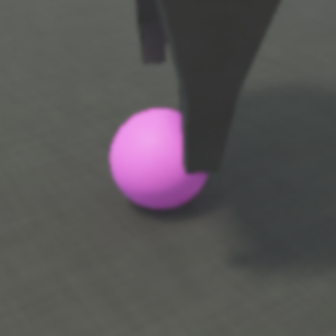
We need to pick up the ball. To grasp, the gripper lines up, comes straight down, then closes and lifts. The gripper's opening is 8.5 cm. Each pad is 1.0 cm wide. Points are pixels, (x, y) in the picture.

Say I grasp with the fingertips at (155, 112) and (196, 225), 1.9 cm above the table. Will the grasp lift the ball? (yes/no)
yes
